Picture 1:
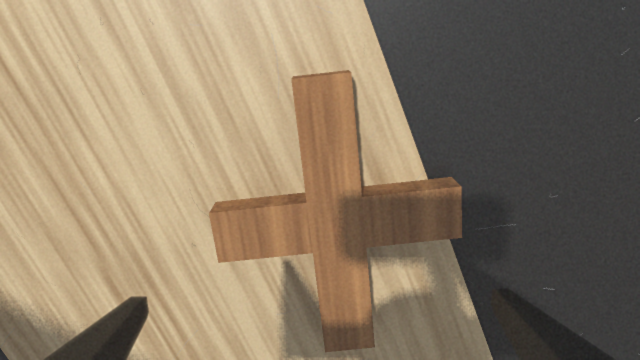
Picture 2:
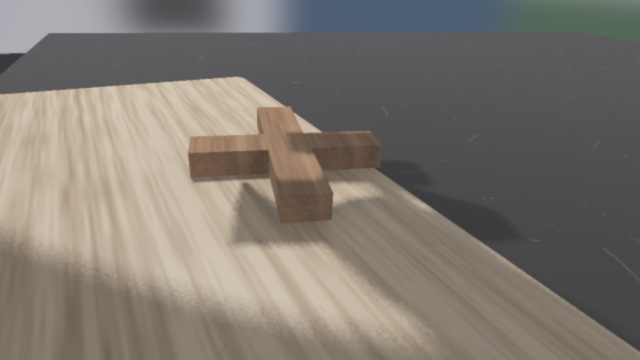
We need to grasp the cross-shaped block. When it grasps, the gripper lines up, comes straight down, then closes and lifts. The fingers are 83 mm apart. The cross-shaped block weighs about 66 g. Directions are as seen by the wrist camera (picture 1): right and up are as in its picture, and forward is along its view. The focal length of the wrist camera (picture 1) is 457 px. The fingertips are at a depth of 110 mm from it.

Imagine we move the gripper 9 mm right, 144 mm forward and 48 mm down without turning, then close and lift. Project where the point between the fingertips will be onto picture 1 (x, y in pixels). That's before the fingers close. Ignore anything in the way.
(336, 318)

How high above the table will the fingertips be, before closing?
7 mm

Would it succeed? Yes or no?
Yes

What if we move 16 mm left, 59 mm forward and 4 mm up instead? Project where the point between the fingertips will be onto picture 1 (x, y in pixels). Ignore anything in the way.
(275, 247)

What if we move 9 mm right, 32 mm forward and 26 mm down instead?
(347, 355)

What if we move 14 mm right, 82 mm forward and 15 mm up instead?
(354, 212)
